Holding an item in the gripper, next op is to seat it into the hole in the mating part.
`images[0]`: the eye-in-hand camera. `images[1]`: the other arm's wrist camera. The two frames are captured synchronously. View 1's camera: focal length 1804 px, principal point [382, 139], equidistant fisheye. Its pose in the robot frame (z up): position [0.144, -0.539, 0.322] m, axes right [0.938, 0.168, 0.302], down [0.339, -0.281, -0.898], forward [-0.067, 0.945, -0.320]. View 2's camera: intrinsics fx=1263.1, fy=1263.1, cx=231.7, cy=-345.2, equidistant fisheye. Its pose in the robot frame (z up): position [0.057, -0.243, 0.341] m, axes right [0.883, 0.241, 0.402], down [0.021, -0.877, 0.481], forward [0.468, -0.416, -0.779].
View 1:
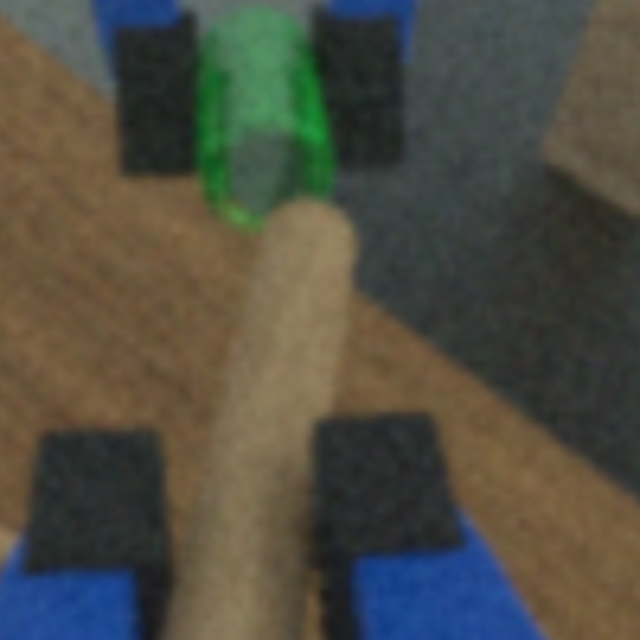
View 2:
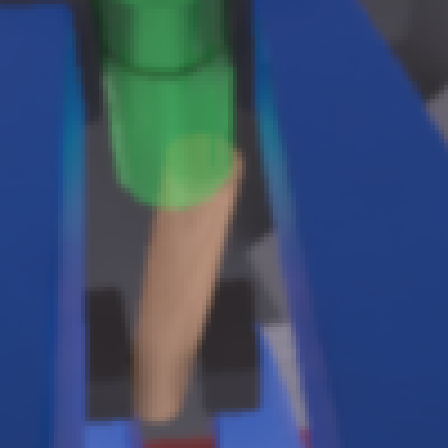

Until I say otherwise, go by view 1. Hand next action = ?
Swing the item's tail end 8° right, pivoting on its leading end. Shift the item 3.5 mm left and 4.8 mm to the near side. Then guide it straight in.
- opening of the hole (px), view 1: [267, 178]
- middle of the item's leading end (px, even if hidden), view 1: [308, 238]
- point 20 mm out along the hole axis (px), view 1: [275, 260]
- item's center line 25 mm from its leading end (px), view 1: [286, 353]
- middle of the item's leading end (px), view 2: [204, 158]
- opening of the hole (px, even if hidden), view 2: [174, 163]
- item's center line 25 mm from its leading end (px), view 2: [184, 253]
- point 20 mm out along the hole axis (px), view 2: [181, 243]
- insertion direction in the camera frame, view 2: [-0.01, -0.84, -0.54]
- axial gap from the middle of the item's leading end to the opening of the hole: 6.0 mm
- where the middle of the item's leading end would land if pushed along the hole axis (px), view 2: [203, 132]
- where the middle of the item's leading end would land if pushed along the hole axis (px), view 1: [305, 214]
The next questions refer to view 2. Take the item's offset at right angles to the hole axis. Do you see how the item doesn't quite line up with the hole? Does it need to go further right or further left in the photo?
It needs to go further left.
